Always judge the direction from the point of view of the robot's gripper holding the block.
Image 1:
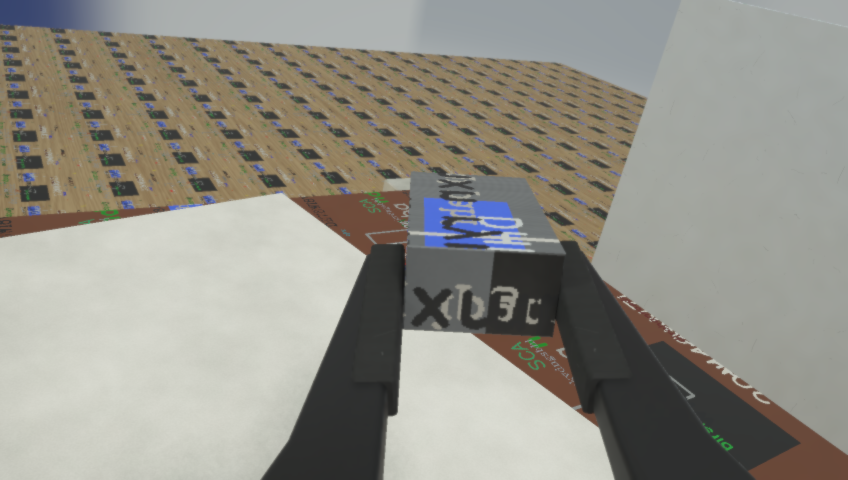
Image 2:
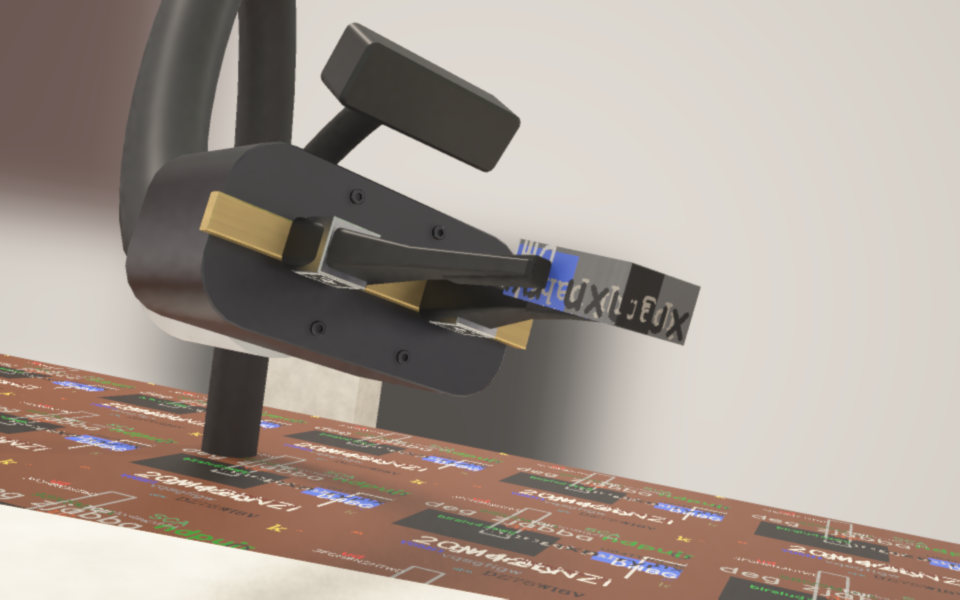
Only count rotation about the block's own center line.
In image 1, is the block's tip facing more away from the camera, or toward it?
Away
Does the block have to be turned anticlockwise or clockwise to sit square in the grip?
Anticlockwise
